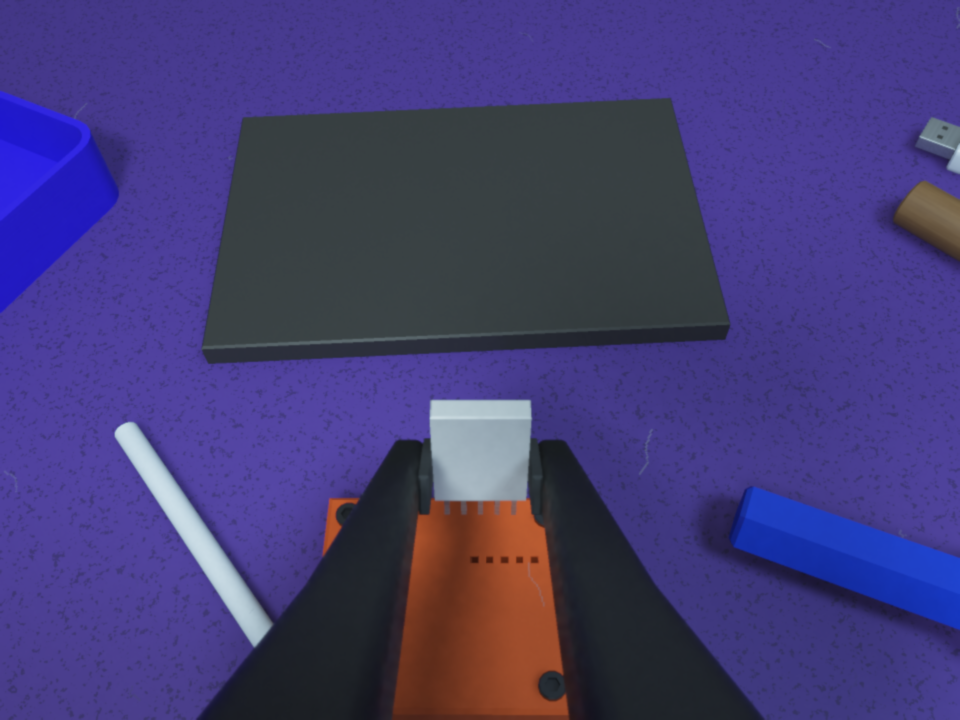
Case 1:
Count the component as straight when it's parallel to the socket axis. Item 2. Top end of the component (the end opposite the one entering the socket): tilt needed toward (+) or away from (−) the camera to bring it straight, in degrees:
8.8°

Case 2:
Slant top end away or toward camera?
toward

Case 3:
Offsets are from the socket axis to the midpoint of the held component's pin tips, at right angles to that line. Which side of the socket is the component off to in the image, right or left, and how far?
Left, 5.1 mm

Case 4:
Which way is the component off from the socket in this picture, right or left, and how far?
Left, 5.1 mm
